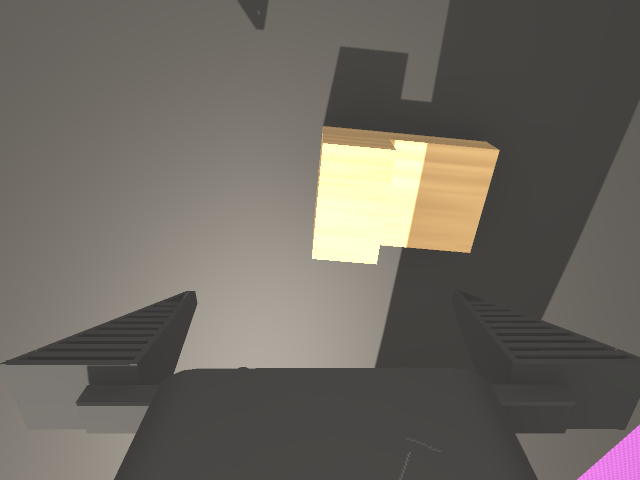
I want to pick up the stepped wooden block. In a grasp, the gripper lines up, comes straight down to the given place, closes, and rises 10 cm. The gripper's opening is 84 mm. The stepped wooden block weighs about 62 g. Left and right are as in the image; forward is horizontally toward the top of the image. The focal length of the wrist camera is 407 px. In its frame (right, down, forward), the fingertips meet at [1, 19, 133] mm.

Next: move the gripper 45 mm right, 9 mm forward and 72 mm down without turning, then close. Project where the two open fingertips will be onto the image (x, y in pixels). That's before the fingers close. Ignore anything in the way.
[329, 197] and [506, 196]

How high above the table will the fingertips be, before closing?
17 mm

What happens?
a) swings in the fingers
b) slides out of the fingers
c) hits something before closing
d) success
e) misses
c

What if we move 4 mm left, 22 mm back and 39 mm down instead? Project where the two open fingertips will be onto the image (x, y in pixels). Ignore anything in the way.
[219, 289] and [411, 289]

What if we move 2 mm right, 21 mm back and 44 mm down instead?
[234, 281] and [422, 280]

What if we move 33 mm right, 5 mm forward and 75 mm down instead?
[304, 201] and [477, 201]

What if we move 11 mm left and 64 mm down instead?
[210, 220] and [388, 219]

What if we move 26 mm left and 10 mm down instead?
[130, 280] and [370, 280]

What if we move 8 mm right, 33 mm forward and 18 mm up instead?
[191, 229] and [524, 227]
